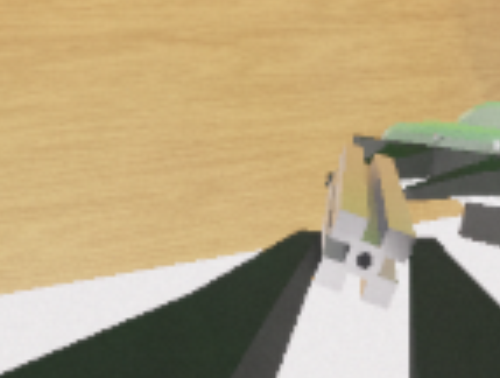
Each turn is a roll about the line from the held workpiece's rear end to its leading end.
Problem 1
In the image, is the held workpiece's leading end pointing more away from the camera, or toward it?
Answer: away
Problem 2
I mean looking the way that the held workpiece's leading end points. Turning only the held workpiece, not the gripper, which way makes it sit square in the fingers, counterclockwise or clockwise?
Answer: counterclockwise
